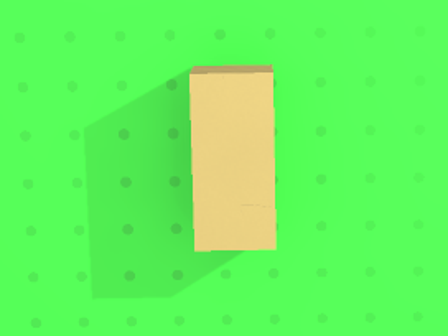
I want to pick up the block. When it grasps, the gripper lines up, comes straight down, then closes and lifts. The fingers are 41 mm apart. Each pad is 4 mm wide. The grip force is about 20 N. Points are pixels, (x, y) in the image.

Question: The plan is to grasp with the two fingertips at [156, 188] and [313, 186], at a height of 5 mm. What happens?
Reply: It's held firmly, and lifts cleanly.
